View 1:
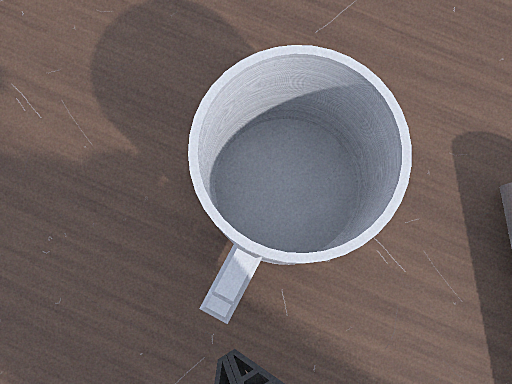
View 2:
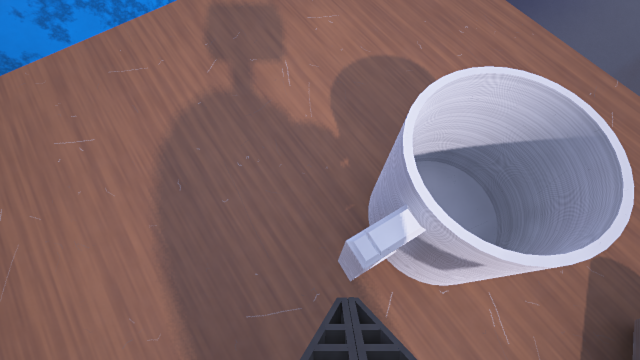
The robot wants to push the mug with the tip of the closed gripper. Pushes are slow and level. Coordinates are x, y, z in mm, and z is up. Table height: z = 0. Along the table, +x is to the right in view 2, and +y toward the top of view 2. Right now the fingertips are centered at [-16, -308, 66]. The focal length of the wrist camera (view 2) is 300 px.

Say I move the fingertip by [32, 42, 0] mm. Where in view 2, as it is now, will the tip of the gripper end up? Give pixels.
[421, 197]

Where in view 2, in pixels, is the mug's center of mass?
[448, 203]

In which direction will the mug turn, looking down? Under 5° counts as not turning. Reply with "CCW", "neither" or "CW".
CW

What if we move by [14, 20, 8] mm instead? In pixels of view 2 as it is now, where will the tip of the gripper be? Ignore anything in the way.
[385, 249]

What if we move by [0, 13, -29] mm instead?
[340, 277]

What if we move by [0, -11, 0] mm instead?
[348, 344]

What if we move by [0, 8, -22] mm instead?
[342, 289]

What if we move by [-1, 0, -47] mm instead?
[337, 309]

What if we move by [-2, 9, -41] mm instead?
[335, 289]

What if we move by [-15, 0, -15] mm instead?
[307, 309]
